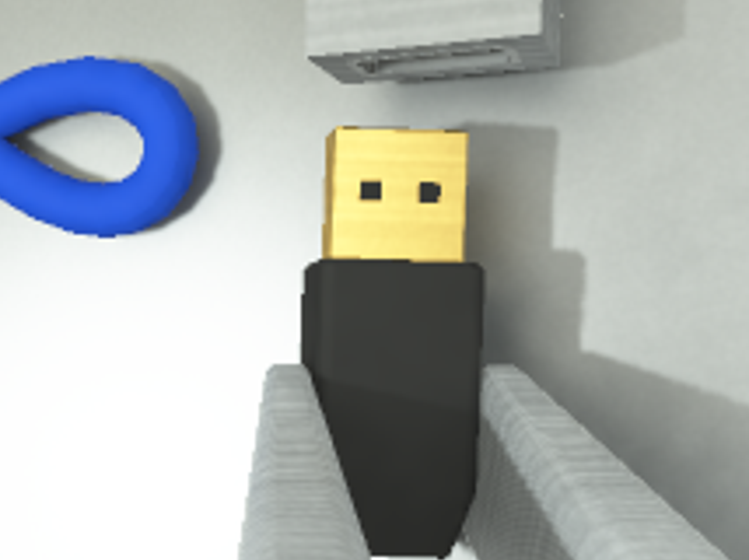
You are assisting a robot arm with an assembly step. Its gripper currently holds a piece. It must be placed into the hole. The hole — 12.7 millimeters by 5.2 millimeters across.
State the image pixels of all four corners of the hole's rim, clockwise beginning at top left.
(355, 61), (502, 48), (512, 61), (370, 74)
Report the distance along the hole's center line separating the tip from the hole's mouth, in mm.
6.1 mm
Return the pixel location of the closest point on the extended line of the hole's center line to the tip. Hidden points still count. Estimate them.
(432, 129)
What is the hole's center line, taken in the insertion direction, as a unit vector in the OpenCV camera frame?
[0.02, -1.00, -0.01]
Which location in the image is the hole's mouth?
(433, 61)
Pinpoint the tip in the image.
(396, 132)
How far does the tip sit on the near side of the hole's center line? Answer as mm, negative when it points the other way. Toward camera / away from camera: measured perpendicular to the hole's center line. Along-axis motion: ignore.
-0.9
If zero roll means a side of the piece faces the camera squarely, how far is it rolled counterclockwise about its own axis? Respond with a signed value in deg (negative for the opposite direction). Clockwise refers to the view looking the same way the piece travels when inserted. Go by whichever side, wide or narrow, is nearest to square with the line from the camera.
-13.7
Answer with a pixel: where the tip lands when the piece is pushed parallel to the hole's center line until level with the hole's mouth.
(397, 65)
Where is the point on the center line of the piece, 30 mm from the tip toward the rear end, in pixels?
(383, 460)
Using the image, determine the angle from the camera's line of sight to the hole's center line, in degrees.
77.0°
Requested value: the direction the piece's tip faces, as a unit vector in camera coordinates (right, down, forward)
[0.03, -1.00, -0.02]
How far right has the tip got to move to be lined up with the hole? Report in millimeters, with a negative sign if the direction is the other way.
3.2
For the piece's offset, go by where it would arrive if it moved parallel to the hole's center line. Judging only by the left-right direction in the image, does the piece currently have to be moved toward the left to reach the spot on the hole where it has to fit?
No
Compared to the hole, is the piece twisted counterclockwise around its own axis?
no
